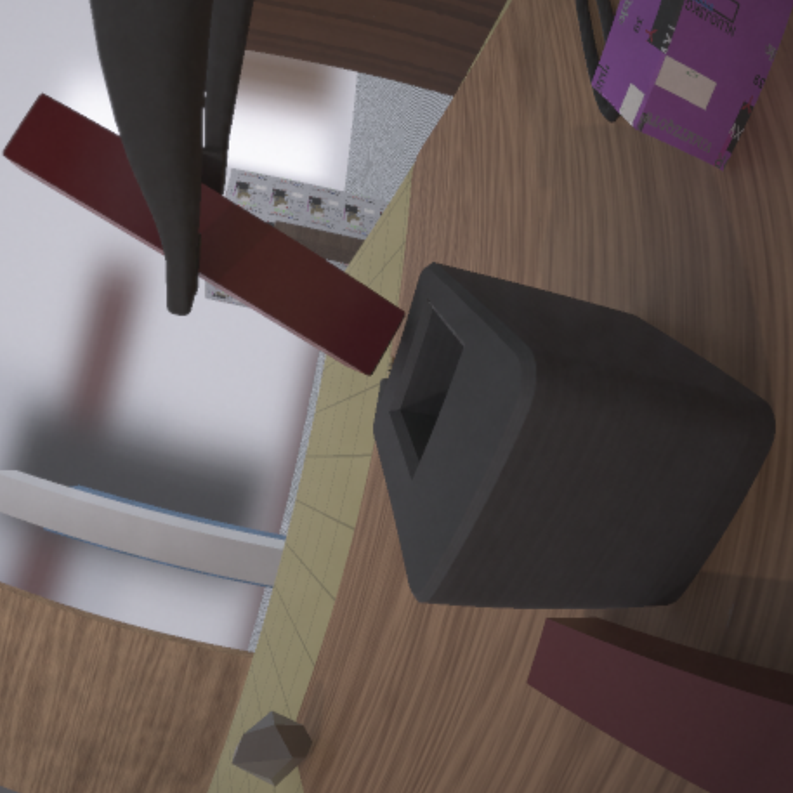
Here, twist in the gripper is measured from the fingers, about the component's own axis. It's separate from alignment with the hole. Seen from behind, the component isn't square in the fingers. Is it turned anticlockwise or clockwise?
clockwise

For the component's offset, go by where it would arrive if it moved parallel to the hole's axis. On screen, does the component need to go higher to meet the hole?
No

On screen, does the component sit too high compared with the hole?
Yes

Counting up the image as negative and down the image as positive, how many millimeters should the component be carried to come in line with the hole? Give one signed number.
+6.2 mm

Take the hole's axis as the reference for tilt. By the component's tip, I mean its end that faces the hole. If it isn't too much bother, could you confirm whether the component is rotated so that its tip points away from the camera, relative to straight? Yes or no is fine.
Yes

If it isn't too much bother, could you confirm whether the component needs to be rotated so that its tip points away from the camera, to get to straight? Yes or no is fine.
No

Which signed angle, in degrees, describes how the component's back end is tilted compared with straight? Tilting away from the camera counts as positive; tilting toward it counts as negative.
-9°

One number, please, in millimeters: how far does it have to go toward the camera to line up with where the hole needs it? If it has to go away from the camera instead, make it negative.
+17.4 mm

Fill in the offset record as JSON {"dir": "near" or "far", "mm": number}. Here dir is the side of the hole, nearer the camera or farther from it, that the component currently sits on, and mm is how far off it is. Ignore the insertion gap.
{"dir": "far", "mm": 17.4}

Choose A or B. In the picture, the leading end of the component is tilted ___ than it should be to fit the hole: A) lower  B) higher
A

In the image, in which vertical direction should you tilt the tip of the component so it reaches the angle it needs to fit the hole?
Up

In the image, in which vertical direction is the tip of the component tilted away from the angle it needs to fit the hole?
Down

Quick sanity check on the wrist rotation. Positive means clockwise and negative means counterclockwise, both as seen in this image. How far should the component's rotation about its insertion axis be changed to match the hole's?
19°
